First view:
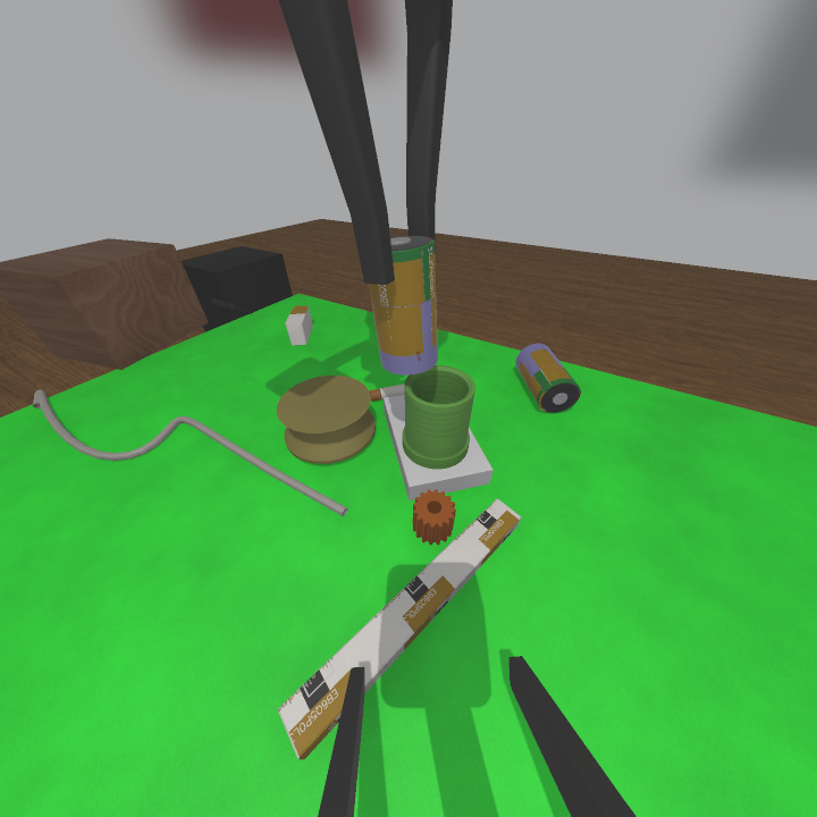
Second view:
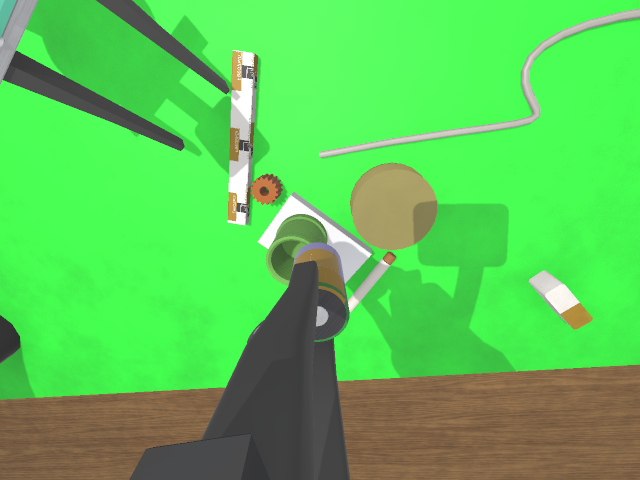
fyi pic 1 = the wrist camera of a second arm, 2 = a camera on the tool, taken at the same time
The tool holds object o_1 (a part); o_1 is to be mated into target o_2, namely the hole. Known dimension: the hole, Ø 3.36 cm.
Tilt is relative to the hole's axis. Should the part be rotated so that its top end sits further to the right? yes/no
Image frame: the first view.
yes

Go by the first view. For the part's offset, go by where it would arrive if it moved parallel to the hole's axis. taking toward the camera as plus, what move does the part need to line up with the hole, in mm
+8.0 mm

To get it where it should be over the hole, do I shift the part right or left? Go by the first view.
right

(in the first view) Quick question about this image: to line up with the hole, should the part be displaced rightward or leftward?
It should be displaced rightward.
